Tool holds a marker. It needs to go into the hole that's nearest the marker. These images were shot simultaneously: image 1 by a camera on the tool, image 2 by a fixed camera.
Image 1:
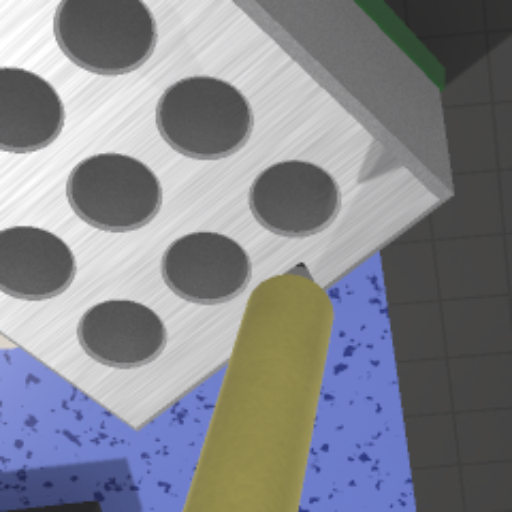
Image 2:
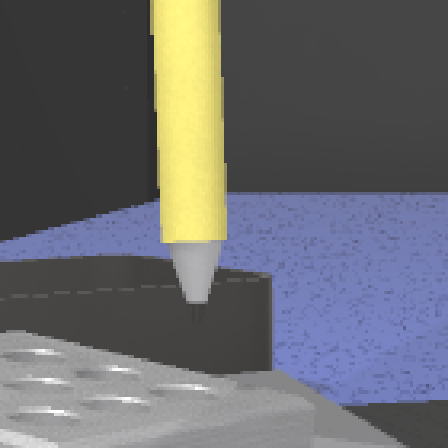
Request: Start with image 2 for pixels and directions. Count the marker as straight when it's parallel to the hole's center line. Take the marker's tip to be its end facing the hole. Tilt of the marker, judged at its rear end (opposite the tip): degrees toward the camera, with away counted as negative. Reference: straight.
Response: -8°
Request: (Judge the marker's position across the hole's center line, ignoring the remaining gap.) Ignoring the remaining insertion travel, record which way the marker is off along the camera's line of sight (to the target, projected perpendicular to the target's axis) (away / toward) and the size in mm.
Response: Toward, 2.6 mm
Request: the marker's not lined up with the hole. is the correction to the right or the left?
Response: to the left
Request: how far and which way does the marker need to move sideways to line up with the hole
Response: 1.4 mm left
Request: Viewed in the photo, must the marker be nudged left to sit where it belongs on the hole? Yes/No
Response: Yes
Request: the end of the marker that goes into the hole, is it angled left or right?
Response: right
